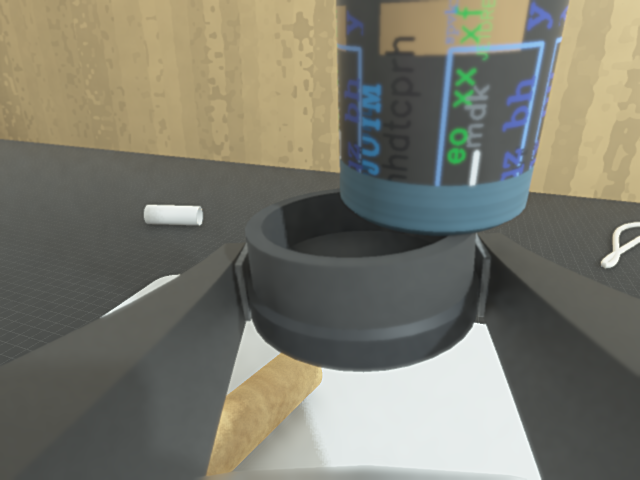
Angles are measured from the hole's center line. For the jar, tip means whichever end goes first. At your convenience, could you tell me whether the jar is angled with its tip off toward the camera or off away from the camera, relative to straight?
Away
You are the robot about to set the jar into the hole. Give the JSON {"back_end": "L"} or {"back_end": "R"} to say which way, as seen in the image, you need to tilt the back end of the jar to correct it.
{"back_end": "L"}
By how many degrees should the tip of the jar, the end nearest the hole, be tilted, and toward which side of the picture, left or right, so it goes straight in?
3° to the right
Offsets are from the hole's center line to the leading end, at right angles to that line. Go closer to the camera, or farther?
Closer.
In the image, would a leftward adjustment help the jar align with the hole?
Yes
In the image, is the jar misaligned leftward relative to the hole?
No
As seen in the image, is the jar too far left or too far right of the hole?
Too far right
